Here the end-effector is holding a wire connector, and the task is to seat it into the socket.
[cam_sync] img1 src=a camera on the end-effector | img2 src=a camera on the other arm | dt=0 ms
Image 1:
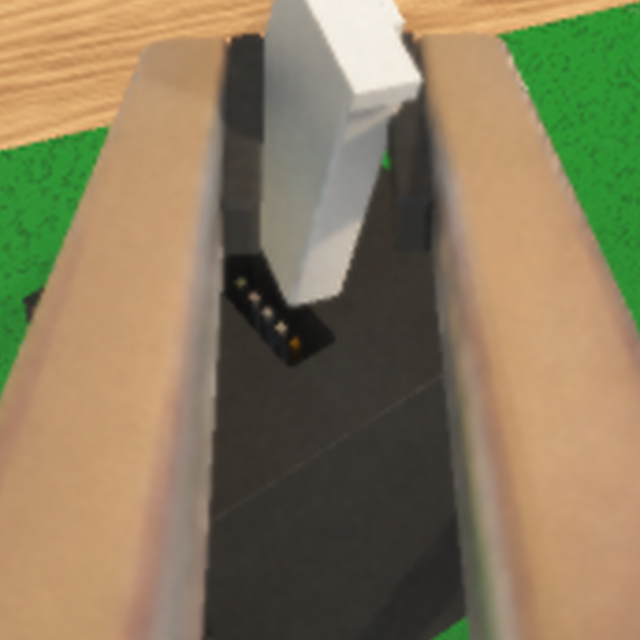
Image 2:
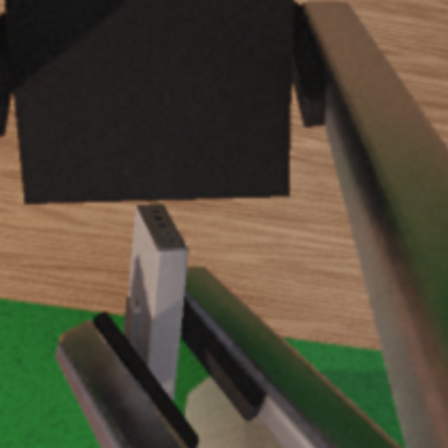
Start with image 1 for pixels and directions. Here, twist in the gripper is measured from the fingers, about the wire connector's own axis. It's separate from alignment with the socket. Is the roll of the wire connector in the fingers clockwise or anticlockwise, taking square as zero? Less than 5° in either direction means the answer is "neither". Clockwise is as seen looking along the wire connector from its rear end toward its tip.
anticlockwise
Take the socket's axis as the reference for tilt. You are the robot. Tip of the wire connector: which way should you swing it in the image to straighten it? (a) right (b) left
a
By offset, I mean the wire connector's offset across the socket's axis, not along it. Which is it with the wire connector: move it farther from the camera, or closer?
Move it farther from the camera, 3.2 mm.
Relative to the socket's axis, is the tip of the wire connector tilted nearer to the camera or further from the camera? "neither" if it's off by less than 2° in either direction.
further
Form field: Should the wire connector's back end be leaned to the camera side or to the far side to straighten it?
The back end should be leaned 4° to the far side.
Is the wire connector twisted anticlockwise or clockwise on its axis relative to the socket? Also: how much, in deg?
13° clockwise
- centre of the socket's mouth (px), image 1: (266, 301)
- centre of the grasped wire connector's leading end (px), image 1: (283, 235)
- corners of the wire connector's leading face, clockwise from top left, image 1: (229, 177), (279, 166), (340, 296), (288, 309)
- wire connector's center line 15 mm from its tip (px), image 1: (316, 118)
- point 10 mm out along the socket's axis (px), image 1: (262, 226)
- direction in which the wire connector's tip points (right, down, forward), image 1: [-0.13, 0.67, 0.73]
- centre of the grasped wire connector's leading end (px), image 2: (161, 225)
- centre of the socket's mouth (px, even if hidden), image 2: (155, 137)
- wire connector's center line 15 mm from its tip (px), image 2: (152, 316)
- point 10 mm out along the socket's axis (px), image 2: (157, 194)
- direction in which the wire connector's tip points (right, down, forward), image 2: [0.07, -0.96, -0.27]
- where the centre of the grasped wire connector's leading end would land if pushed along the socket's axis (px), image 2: (158, 151)
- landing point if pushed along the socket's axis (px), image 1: (287, 331)
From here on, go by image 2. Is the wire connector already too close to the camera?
Yes
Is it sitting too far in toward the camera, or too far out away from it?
Too far in toward the camera
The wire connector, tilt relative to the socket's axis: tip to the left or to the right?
right
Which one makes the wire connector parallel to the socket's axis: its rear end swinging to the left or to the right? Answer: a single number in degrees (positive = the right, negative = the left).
7
